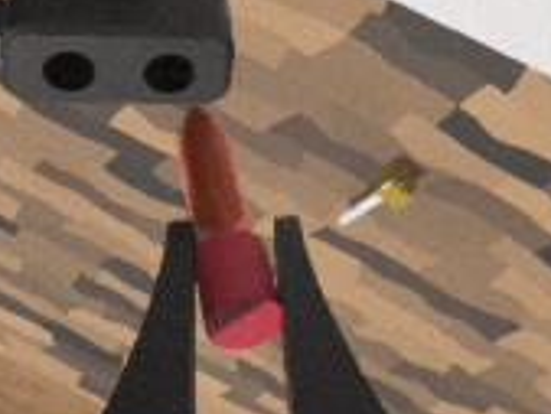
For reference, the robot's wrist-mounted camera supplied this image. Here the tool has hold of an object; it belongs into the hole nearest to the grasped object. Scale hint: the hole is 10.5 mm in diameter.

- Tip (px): (195, 109)
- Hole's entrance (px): (169, 74)
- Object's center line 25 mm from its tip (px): (215, 196)
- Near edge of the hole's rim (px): (167, 54)
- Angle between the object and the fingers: 9.5°
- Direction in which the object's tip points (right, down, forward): [-0.16, -0.62, 0.77]
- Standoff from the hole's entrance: 10 mm
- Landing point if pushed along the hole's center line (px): (192, 76)
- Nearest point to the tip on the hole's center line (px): (171, 107)
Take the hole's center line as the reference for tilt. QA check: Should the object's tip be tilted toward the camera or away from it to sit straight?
The tip should be tilted 5.7° toward the camera.
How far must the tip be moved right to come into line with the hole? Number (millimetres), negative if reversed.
-4
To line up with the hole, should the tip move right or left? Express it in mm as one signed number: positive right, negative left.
-4
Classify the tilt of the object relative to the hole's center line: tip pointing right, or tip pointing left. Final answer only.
Left
